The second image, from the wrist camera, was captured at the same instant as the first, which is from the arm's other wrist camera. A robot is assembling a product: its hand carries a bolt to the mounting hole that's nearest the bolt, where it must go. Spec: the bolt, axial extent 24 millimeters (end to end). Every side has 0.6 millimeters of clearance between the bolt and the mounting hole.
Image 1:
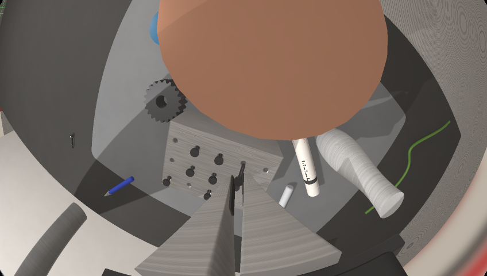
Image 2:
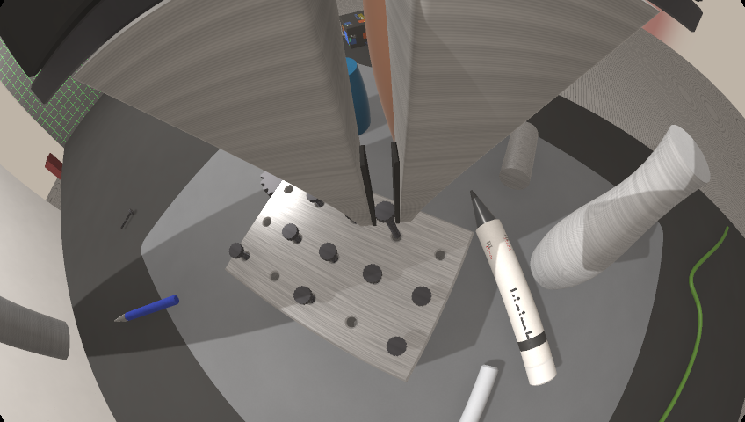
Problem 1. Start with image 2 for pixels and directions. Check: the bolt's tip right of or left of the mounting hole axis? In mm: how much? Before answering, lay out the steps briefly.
Leading end at [397, 235], mounting hole at [396, 236]
Gap along the axis ≈ 1.6 mm
Pushed straight in, it lands at [397, 236]
Its miss has a component of 0.6 px right
Scale that way ≈ 2.4 px/mm
Offset = 0.6 / 2.4 = 0.2 mm
=> 0.2 mm right

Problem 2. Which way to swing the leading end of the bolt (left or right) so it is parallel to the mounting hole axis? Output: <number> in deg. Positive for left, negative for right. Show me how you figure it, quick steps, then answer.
Leading end at [397, 235]
20 mm back along its center line: [386, 215]
If it were straight, that would be at [394, 213]
The difference has a component of 8.1 px left
At about 2.91 px/mm, that's 8.1 / 2.91 = 2.8 mm
Its back end leans asin(2.8 / 20) = 8° that way, so its leading end points right
=> 8

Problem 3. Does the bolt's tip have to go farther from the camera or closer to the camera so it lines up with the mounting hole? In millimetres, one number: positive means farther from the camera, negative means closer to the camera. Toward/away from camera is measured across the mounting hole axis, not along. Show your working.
Image 2: leading end at [397, 235], mounting hole at [396, 236]
Image 1: leading end at [243, 164], mounting hole at [243, 163]
Let g be the gap along the axis, d the offset away from image 2's camera, and s the offset to the right in image 2
s ≈ 0.2 mm
In image 2 it looks 0.3 mm out along the axis: 0.37 g + 0.93 d = 0.3
In image 1 it looks 1.0 mm out along the axis: 0.49 g - 0.84 d - 0.23 s = 1.0
Solving: g = 1.6 mm, d = -0.3 mm
=> 0.3
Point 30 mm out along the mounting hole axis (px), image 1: [242, 185]
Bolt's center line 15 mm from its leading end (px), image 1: [240, 175]
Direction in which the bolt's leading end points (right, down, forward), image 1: [0.16, -0.38, 0.91]
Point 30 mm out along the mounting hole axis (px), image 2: [392, 201]
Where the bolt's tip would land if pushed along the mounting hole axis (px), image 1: [243, 163]
